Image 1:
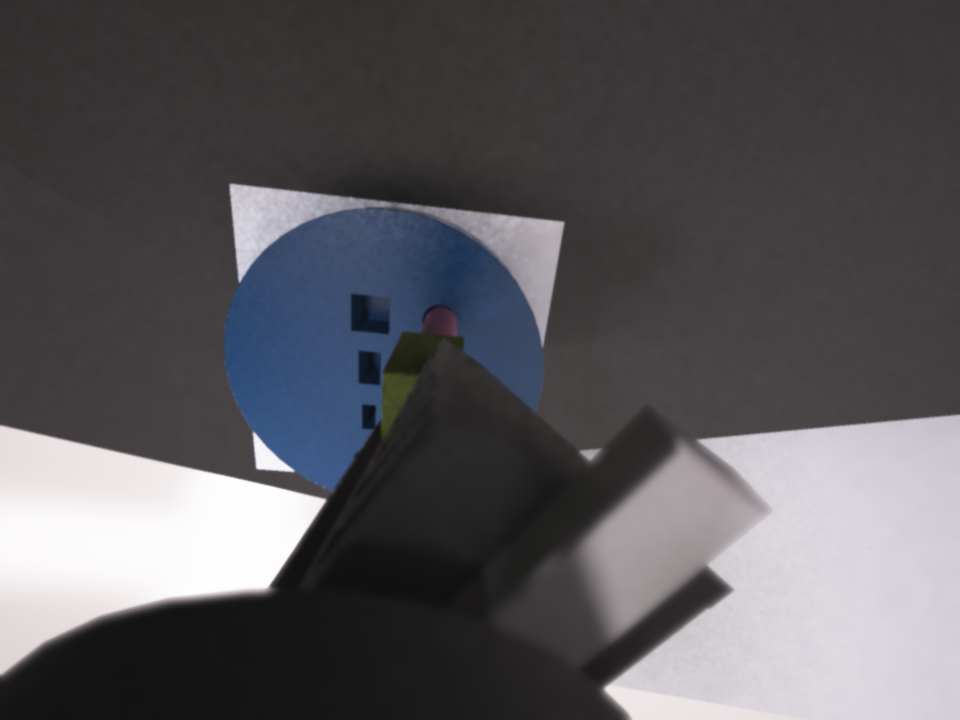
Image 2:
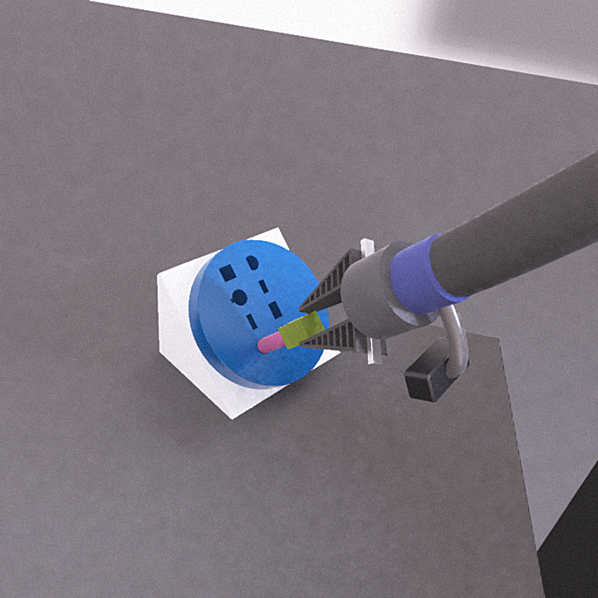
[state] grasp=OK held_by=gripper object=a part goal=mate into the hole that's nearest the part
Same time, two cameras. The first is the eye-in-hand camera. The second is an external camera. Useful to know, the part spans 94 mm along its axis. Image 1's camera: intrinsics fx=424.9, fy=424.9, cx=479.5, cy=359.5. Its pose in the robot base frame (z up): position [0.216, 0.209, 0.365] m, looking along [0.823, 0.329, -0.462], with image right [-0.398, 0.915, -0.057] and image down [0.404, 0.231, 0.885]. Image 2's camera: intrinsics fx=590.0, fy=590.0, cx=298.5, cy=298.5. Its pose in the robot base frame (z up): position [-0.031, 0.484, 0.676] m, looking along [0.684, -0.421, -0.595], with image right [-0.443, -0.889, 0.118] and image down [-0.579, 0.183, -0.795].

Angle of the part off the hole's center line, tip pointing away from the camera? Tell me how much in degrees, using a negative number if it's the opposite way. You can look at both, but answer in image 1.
0
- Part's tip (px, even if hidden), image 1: [441, 322]
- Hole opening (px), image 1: [439, 321]
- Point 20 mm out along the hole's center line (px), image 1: [436, 333]
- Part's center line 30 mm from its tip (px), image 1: [436, 341]
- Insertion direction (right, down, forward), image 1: [-0.02, -0.36, 0.93]
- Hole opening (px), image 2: [264, 346]
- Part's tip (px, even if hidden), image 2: [263, 346]
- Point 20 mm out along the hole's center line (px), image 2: [273, 342]
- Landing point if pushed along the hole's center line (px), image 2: [263, 346]
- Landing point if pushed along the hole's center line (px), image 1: [441, 322]
